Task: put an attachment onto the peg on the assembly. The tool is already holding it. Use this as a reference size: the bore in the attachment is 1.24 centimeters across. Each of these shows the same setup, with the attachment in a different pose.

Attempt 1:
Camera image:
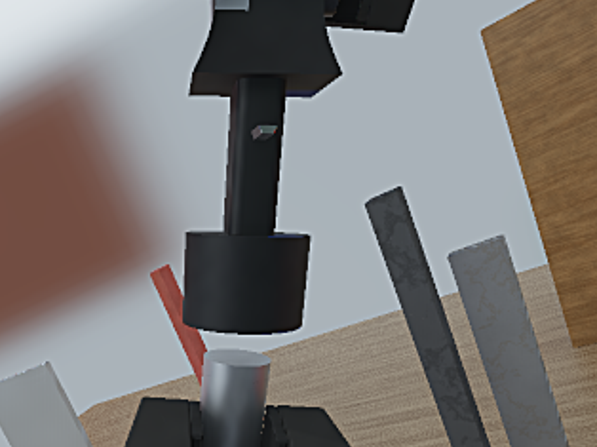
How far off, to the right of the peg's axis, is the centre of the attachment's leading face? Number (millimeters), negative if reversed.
0.1

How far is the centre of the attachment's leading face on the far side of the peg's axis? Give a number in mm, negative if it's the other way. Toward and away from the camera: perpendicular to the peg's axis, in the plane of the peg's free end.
0.3

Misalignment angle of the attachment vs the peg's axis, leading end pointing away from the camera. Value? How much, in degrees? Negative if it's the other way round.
-1.9
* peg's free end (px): (237, 357)

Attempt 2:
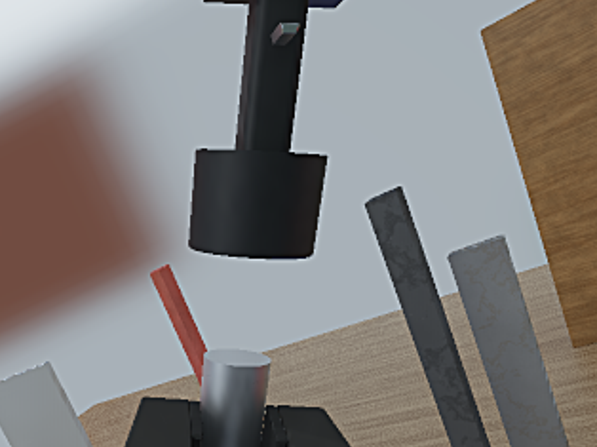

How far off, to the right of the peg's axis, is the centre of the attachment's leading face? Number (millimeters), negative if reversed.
0.2

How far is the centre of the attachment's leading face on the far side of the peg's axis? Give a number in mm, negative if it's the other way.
-0.1

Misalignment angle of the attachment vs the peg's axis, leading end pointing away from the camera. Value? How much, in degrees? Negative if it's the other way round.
0.5
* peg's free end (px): (237, 357)

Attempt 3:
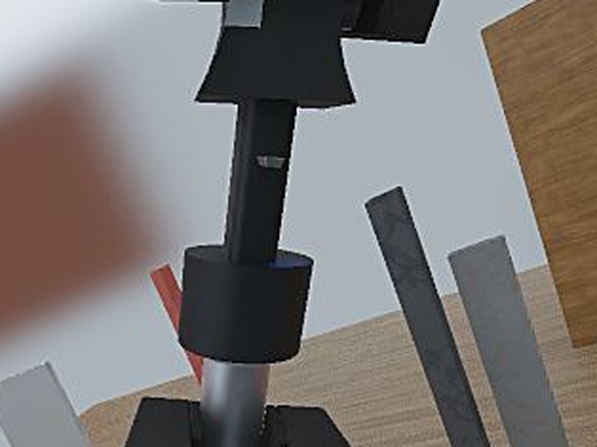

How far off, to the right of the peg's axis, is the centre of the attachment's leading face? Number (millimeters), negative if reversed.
-0.2

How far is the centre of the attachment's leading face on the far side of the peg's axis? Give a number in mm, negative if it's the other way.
-3.6

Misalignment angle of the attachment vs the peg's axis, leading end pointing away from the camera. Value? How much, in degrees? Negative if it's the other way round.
2.9
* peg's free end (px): (237, 357)

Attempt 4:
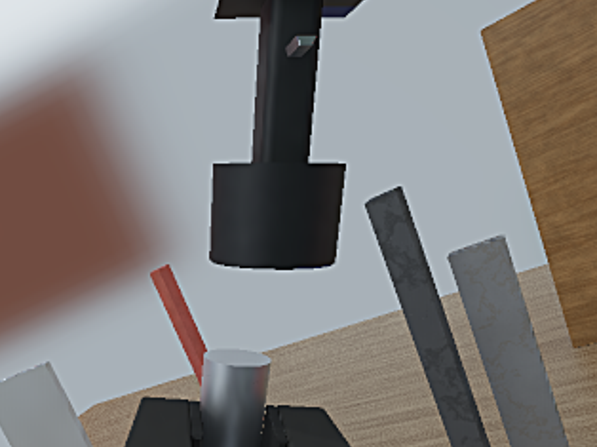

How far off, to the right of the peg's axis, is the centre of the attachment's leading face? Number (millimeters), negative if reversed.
3.8

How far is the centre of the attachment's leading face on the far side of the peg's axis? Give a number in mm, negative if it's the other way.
-0.2
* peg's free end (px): (237, 357)

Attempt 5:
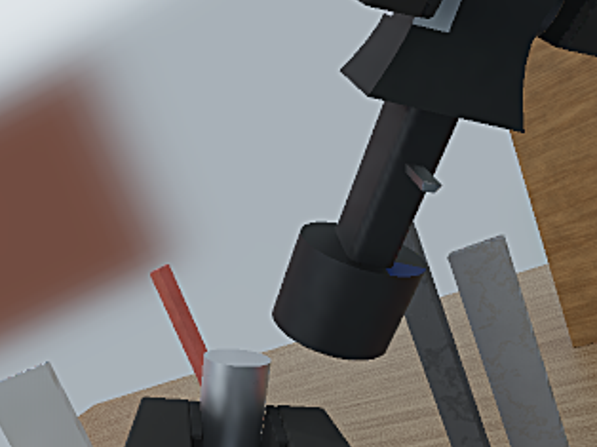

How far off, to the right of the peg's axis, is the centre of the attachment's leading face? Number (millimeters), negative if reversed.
14.6

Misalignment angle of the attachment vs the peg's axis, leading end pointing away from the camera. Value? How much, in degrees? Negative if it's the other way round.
13.5
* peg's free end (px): (237, 357)

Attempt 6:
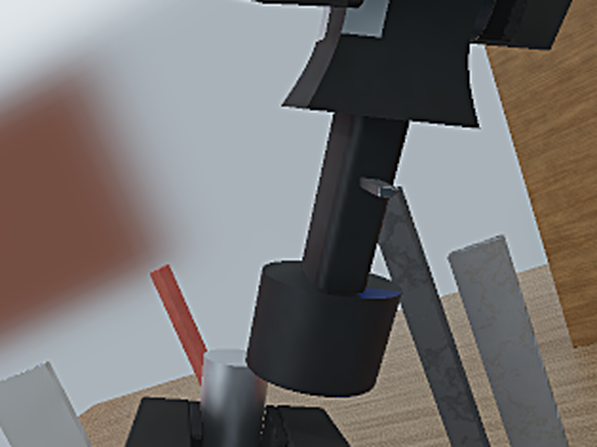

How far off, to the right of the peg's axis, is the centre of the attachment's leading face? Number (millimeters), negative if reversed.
11.7

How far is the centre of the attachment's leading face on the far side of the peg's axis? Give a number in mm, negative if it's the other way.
-9.0

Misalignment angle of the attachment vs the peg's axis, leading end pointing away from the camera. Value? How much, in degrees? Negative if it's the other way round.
5.4
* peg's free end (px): (237, 357)

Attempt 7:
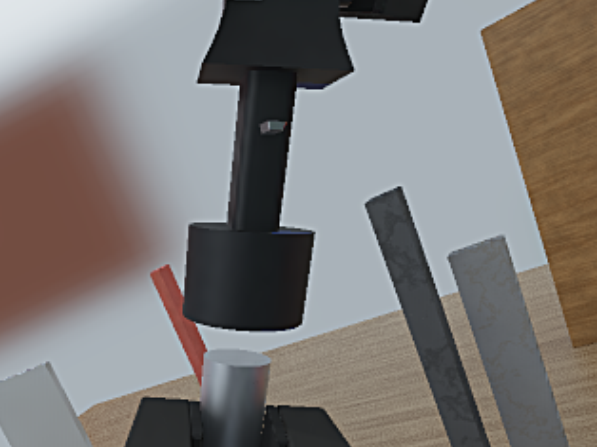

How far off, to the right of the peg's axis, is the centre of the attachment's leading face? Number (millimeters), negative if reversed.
0.0

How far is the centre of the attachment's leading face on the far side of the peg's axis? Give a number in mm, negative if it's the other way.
0.0

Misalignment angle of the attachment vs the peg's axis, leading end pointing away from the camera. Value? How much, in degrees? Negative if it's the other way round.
0.0
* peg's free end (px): (237, 357)

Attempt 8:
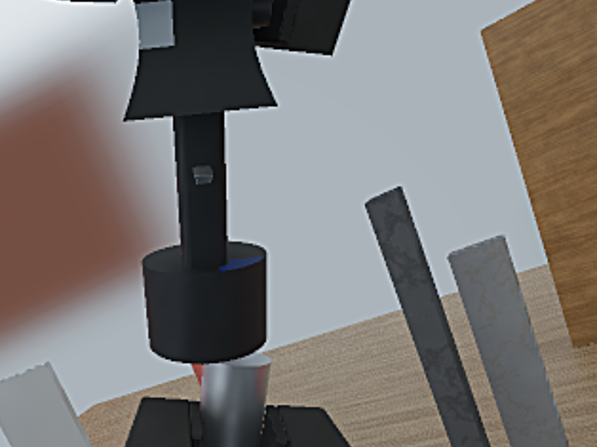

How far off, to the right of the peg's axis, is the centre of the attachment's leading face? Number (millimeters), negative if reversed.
-5.3

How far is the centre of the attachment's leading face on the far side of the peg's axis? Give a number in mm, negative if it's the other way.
0.0

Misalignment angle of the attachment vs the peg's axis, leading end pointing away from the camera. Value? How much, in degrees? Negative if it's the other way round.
8.4
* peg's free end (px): (237, 357)
